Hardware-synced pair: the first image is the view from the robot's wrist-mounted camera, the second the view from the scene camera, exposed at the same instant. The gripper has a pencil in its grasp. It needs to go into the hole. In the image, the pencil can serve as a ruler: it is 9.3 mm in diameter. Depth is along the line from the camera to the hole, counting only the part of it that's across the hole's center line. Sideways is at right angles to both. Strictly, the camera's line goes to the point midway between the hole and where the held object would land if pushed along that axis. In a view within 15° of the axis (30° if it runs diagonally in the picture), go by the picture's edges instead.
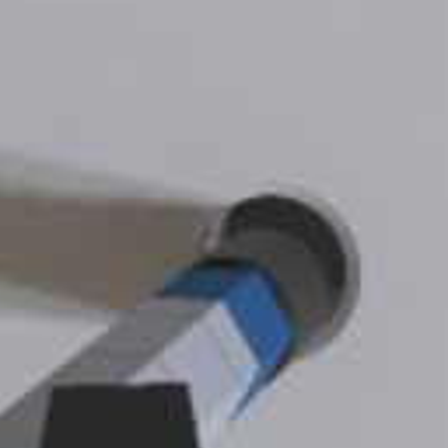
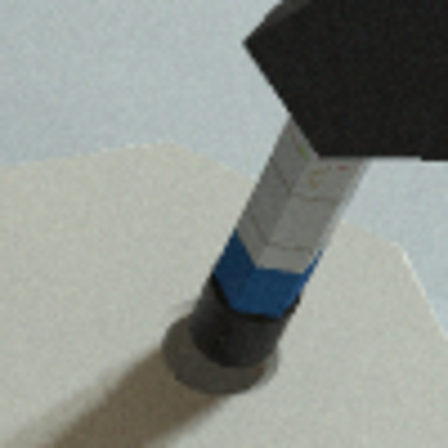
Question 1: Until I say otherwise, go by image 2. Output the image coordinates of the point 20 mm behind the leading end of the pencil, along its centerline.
(279, 238)

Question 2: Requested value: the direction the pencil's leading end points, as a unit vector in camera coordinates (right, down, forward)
[-0.01, 0.41, 0.91]

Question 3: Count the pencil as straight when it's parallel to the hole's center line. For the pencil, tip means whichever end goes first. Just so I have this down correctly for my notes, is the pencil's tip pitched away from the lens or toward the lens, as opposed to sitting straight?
Away

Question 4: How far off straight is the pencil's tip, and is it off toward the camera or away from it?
10.3°, away from the camera

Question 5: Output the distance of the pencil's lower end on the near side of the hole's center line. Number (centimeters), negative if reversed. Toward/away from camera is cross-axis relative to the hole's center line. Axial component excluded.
0.0

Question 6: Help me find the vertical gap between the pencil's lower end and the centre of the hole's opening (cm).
0.3

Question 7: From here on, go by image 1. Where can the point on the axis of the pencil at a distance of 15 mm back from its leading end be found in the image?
(210, 342)

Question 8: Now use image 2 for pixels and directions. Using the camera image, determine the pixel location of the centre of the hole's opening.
(216, 347)

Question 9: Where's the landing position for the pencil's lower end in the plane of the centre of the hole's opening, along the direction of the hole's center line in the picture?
(224, 351)

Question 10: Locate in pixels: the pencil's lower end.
(231, 333)

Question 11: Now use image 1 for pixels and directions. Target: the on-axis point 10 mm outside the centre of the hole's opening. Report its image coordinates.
(257, 290)

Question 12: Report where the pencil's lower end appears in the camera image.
(265, 291)

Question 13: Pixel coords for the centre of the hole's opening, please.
(269, 273)

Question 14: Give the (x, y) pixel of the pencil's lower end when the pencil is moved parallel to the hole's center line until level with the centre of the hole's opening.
(269, 285)

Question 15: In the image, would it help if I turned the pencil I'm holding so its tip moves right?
No

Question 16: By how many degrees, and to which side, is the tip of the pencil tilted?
9.1° to the right
